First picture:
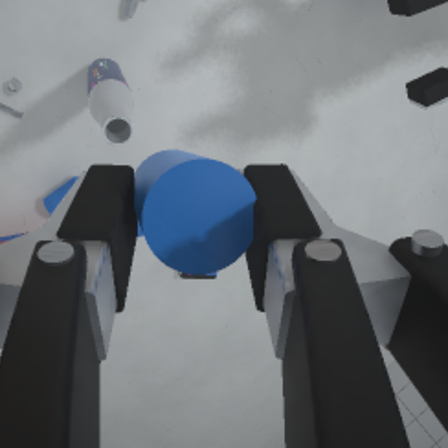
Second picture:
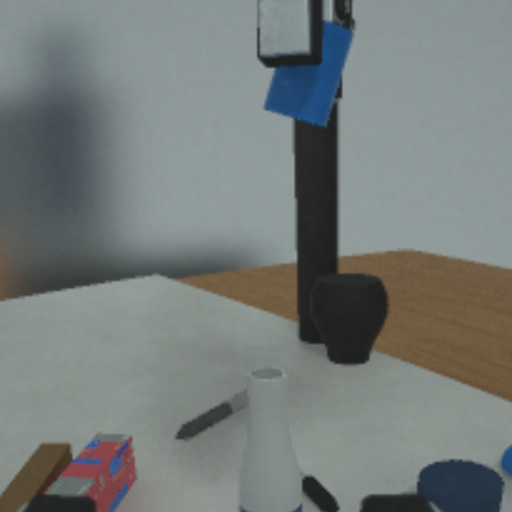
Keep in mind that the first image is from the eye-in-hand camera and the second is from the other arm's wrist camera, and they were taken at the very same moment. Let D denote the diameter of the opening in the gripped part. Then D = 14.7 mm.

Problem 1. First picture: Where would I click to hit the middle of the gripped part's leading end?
[172, 191]
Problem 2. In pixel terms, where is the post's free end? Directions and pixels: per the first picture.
[118, 131]
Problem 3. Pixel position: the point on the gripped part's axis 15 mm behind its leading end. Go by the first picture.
[185, 203]
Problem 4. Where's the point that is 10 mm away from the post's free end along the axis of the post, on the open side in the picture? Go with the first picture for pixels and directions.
[120, 139]
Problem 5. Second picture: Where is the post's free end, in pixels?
[266, 373]
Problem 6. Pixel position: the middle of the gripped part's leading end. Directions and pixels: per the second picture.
[294, 118]
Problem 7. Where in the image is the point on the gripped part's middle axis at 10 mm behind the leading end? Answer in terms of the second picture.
[304, 85]
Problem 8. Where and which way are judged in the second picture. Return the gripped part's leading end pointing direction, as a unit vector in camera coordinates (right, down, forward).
[-0.27, 0.87, 0.41]
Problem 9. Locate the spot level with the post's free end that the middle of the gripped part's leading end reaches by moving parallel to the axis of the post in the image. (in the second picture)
[299, 382]
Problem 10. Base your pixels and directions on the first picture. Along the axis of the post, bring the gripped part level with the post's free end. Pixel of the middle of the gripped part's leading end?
[131, 100]
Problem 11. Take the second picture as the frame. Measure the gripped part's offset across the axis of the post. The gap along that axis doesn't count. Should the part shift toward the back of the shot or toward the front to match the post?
Toward the back
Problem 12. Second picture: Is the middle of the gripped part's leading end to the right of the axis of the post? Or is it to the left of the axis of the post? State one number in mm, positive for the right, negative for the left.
10.4
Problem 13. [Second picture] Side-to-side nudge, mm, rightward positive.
-10.4 mm
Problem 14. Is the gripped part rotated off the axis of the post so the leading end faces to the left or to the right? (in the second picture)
Left
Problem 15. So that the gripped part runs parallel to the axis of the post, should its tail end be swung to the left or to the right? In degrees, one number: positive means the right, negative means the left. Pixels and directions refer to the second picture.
-18
